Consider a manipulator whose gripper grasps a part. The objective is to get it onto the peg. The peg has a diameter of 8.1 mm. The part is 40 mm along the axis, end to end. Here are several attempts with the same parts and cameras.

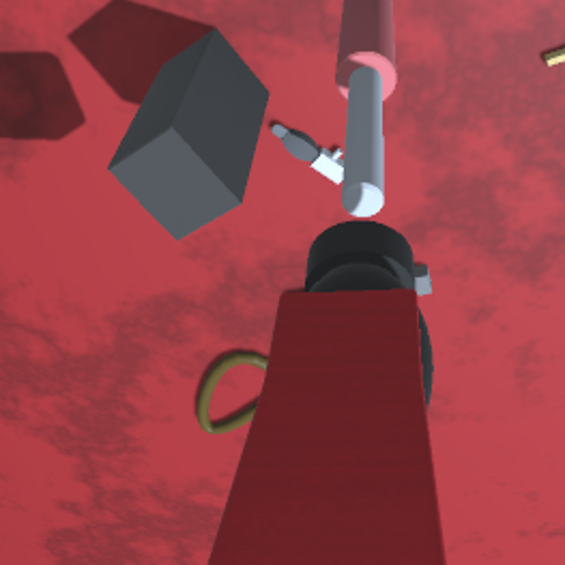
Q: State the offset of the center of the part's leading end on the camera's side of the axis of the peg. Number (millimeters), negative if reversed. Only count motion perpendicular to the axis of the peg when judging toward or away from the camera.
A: 0

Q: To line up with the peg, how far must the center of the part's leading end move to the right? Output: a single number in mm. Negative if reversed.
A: 0
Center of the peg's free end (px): (362, 202)

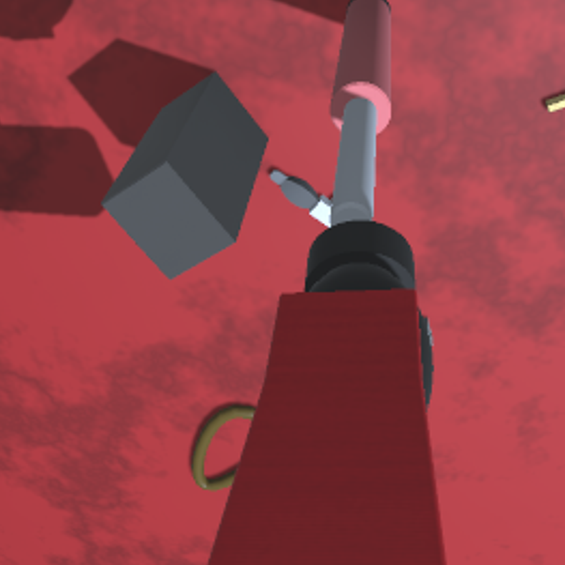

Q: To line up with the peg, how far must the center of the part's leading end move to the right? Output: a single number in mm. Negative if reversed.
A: -2
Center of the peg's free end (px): (351, 222)

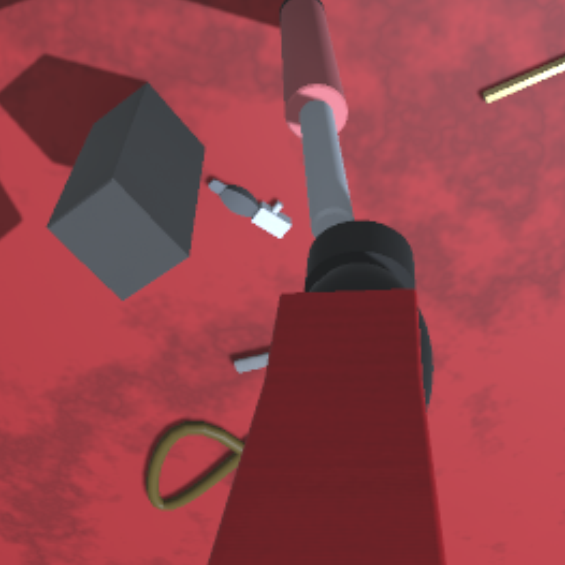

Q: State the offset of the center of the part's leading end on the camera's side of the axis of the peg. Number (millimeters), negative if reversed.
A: -2

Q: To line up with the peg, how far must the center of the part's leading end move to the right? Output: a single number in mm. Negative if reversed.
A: -4
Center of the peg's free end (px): (333, 228)

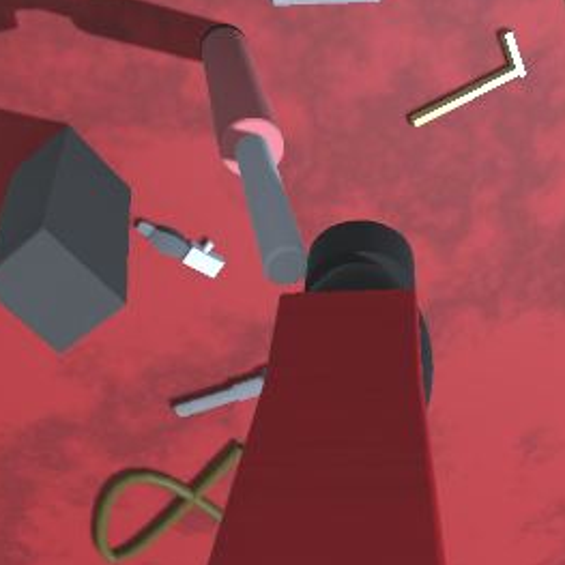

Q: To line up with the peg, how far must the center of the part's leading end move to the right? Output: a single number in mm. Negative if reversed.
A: -12
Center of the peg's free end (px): (287, 267)
